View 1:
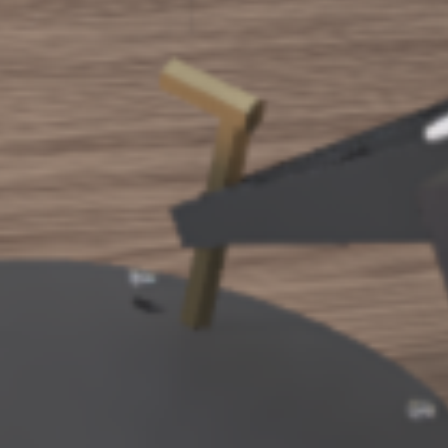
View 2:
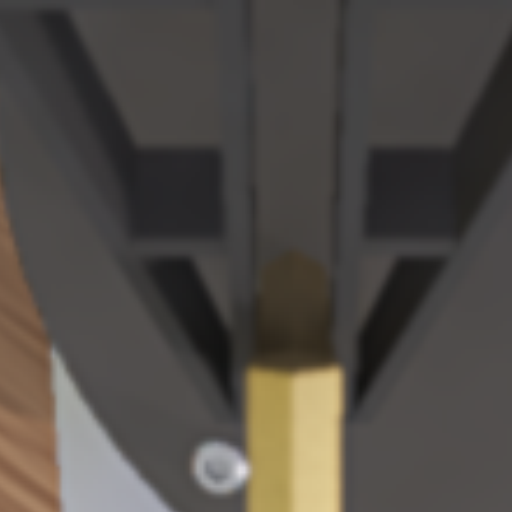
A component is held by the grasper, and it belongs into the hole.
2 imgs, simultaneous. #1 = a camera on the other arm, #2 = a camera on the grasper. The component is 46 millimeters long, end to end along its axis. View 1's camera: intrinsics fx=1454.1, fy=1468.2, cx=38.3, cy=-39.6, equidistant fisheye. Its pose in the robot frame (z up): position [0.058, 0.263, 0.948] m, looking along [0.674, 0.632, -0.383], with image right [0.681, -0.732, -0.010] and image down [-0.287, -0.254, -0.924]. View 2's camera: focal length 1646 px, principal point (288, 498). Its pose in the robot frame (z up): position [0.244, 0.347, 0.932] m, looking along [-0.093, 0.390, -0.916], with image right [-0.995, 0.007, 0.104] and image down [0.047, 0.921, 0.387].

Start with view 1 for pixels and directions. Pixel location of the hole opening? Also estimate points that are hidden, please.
(149, 306)
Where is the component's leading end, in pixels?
(195, 321)
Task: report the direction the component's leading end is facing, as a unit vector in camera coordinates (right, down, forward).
[-0.12, 0.93, 0.36]
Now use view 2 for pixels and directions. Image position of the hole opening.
(310, 384)
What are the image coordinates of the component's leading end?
(294, 283)
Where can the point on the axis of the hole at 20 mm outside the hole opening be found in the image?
(258, 464)
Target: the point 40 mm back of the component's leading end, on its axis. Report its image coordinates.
(293, 402)
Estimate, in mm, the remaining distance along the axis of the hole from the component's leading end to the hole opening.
1 mm
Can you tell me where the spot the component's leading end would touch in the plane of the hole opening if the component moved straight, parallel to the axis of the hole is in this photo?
(296, 281)
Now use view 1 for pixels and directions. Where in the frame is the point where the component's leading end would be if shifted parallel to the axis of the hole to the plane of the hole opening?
(194, 325)
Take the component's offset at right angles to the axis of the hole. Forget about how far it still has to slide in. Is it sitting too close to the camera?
Yes
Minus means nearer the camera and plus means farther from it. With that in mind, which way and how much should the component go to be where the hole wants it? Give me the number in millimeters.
+4 mm
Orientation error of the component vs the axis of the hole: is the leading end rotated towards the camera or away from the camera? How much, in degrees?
Away, 13 deg
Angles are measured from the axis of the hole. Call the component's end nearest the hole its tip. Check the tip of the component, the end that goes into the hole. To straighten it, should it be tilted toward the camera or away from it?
Toward the camera
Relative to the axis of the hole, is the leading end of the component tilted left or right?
Right
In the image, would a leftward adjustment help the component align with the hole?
Yes
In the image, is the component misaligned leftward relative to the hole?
No
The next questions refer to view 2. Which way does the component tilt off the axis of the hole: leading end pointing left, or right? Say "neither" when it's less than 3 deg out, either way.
Left
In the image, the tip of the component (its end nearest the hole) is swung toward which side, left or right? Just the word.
left
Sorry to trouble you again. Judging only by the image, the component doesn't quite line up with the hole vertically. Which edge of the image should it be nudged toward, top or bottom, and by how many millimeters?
Bottom, 10 mm
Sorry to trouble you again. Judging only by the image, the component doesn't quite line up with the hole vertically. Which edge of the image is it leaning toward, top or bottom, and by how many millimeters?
Top, 10 mm
